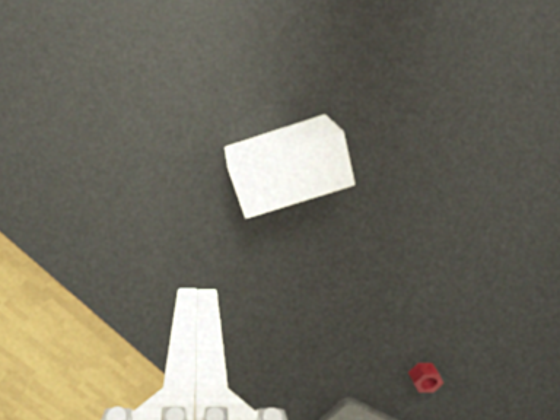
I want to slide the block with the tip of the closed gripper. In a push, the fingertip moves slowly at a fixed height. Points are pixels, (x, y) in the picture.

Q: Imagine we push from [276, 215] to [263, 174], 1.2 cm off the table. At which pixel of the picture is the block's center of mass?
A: [286, 165]

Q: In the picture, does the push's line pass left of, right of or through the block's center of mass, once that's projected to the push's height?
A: Left of it

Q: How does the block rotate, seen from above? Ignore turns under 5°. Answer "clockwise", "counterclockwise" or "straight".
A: clockwise
